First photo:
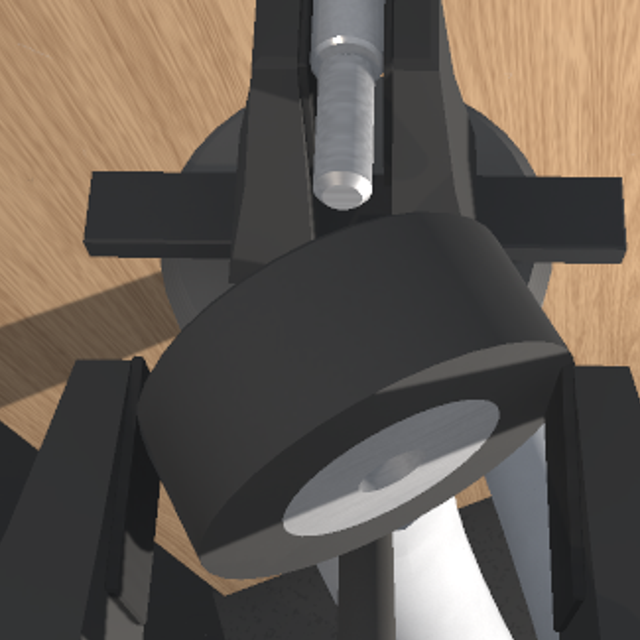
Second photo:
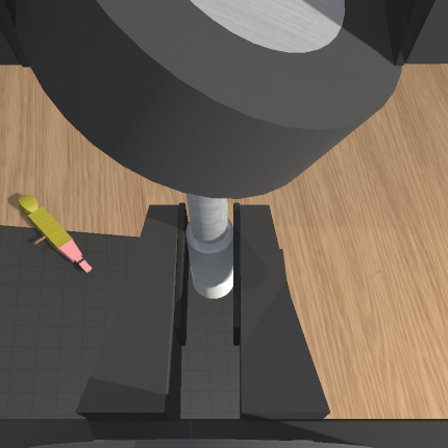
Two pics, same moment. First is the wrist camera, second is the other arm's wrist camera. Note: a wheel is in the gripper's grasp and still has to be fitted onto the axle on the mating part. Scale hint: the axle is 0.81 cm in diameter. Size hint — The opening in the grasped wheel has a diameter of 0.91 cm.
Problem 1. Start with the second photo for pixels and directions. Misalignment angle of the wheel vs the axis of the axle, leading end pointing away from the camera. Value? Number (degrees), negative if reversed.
5
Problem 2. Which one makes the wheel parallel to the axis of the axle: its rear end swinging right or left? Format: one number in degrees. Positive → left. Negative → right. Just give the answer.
28
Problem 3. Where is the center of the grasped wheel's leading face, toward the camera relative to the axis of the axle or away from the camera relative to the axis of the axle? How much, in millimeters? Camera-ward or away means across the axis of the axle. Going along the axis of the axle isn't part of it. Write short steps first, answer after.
The second photo: leading end at (188, 50), axle at (205, 173)
The first photo: leading end at (322, 347), axle at (342, 197)
Let g be the gap along the axis, d the offset away from the second photo's camera, and s the offset to the right in the second photo
s ≈ -0.9 mm
In the second photo it looks 18.2 mm out along the axis: 0.56 g + 0.83 d + 0.01 s = 18.2
In the first photo it looks 18.1 mm out along the axis: 0.81 g - 0.59 d - 0.09 s = 18.1
Solving: g = 25.6 mm, d = 4.6 mm
=> 4.6 mm away
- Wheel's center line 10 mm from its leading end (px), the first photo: (360, 413)
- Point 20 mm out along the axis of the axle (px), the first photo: (337, 325)
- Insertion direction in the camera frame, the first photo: [0.02, -0.93, 0.37]
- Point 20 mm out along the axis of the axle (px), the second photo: (199, 100)
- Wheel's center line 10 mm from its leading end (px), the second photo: (219, 3)
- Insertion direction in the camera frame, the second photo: [0.00, 0.44, 0.90]
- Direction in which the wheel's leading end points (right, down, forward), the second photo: [-0.48, 0.36, 0.80]
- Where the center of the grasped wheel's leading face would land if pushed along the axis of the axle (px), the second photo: (198, 153)
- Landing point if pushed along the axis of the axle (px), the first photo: (330, 176)
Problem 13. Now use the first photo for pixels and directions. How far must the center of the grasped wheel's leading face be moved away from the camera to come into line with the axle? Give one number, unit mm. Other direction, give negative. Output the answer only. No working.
4.4
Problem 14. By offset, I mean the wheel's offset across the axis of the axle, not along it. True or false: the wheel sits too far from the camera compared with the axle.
False
